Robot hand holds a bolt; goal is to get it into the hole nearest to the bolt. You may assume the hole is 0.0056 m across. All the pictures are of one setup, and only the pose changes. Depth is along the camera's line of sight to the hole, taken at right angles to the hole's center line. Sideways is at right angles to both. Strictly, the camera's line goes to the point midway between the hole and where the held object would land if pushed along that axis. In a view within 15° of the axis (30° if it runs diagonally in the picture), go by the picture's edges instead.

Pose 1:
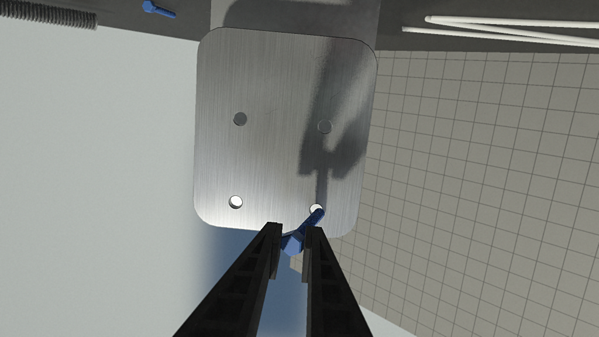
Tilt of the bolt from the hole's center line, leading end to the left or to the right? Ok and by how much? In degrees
right, 17°

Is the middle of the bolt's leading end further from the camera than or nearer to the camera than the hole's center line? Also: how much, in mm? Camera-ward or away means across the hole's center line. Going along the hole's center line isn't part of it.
further, 1 mm

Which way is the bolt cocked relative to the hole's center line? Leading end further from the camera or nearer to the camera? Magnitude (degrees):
further, 1°

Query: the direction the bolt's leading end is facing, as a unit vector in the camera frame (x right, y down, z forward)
[0.33, -0.21, 0.92]

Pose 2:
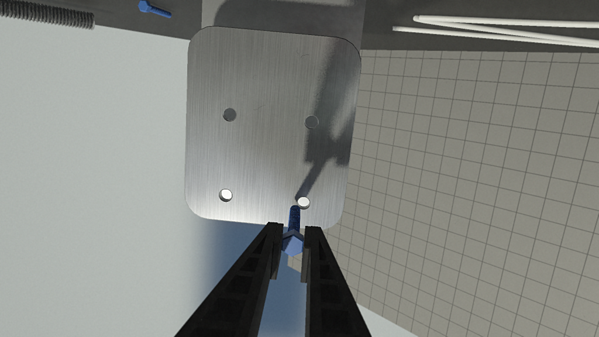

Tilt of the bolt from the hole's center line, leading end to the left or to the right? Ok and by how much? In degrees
left, 1°

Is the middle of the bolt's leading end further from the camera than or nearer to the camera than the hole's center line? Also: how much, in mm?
further, 2 mm

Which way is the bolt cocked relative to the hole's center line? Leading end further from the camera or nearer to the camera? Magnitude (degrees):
nearer, 1°

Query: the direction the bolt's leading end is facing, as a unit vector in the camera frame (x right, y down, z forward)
[0.01, -0.24, 0.97]

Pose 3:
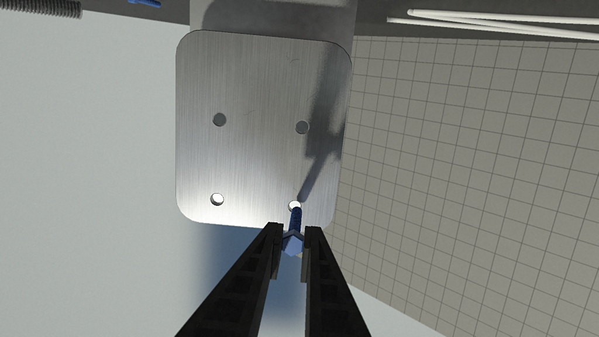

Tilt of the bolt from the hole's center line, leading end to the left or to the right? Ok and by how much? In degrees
right, 1°

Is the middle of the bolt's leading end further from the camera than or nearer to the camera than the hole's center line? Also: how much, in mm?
0 mm

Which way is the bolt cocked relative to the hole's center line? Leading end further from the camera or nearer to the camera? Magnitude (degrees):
further, 3°

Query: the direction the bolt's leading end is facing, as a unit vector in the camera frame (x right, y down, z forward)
[0.04, -0.22, 0.97]

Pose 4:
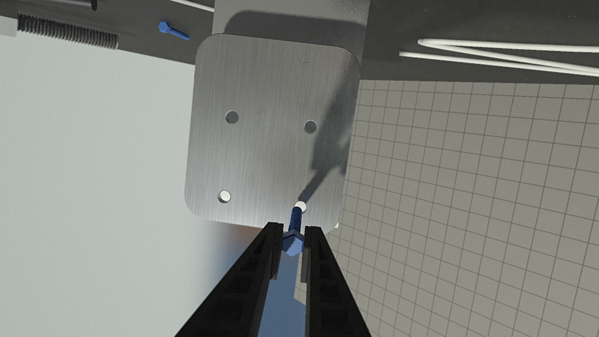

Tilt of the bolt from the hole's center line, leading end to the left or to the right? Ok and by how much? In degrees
left, 2°

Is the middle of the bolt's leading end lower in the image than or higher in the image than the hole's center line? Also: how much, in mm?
0 mm

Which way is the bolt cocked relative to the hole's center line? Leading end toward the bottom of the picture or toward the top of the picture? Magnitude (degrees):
up, 6°

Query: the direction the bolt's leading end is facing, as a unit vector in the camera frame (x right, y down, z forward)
[0.04, -0.22, 0.97]

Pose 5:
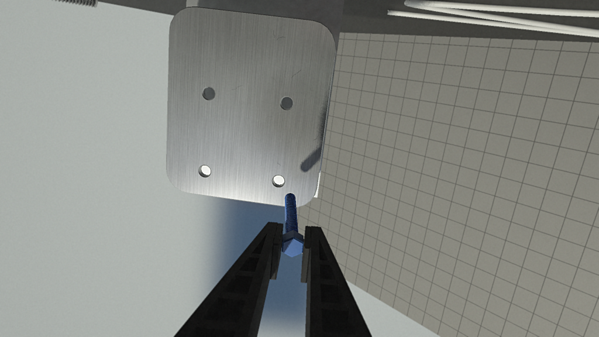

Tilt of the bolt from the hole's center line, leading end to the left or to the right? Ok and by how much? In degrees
left, 10°

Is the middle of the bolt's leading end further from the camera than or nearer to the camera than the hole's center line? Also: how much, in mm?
0 mm

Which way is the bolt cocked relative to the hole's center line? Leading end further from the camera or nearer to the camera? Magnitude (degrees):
nearer, 6°

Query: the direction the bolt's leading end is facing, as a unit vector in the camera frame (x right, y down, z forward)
[-0.05, -0.41, 0.91]

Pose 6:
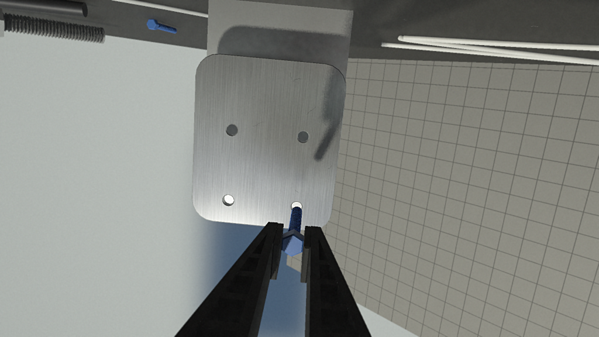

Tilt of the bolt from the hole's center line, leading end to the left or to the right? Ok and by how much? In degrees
0°

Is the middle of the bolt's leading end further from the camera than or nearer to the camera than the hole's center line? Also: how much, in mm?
nearer, 8 mm

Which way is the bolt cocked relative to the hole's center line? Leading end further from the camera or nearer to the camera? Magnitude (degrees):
0°

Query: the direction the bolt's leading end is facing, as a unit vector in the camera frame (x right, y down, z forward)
[0.04, -0.22, 0.97]

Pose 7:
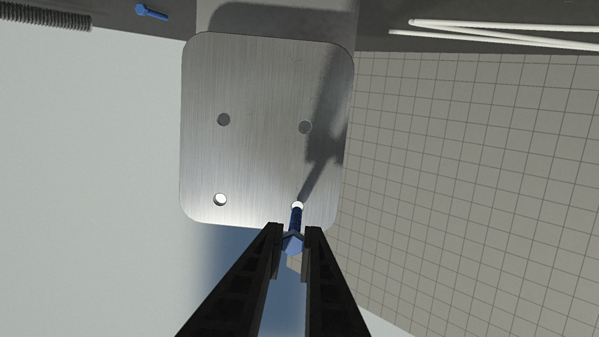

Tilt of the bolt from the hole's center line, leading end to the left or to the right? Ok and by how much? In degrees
0°

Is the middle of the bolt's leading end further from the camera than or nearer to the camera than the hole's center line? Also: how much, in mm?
0 mm

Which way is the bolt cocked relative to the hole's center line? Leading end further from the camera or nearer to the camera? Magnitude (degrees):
0°

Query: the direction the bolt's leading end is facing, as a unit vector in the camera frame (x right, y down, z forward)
[0.04, -0.22, 0.97]

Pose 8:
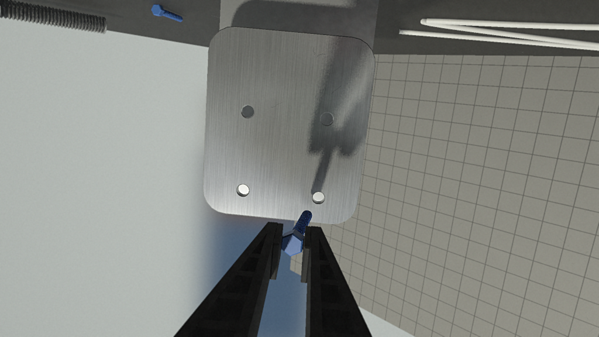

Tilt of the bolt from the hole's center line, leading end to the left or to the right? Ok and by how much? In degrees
right, 8°

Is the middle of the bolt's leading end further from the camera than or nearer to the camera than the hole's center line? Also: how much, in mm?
further, 5 mm

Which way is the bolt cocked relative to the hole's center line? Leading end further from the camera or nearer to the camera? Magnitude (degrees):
further, 2°

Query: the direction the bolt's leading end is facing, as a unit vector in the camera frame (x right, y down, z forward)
[0.17, -0.17, 0.97]
